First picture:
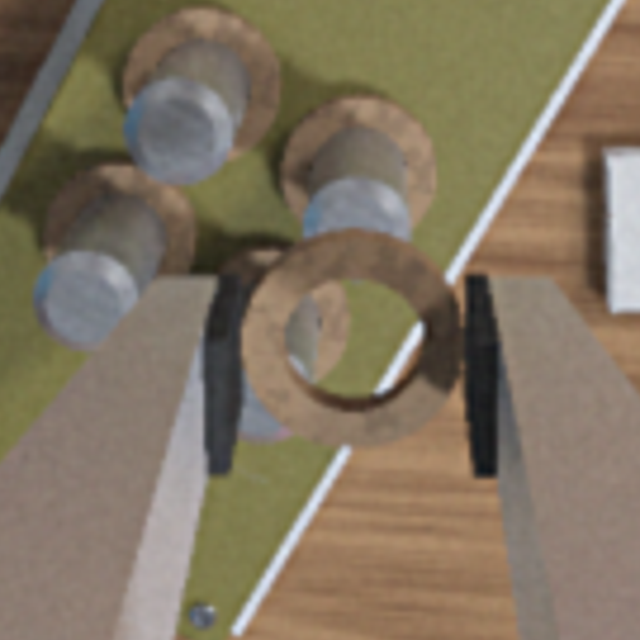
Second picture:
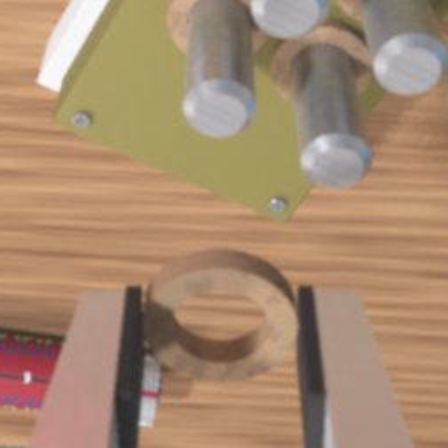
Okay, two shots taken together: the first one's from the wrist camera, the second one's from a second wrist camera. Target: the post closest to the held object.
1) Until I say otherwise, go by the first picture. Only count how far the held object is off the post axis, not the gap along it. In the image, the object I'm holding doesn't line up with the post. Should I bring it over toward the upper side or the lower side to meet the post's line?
lower
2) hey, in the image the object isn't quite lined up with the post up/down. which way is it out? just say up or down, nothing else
up
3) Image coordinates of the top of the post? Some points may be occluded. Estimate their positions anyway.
[356, 233]
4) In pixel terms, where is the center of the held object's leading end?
[353, 331]
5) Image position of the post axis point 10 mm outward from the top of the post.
[355, 254]
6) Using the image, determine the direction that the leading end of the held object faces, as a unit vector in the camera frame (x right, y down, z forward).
[0.04, -0.29, 0.96]
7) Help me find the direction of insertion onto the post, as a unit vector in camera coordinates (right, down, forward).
[0.04, -0.27, 0.96]
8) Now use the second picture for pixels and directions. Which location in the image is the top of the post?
[220, 115]
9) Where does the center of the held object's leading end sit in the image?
[219, 304]
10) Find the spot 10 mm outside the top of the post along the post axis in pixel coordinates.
[220, 149]
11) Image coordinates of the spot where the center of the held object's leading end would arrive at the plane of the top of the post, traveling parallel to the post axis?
[219, 120]
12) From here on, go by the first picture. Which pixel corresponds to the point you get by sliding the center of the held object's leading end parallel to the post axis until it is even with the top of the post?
[358, 223]
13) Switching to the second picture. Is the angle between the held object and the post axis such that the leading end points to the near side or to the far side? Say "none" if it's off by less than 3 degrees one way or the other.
none
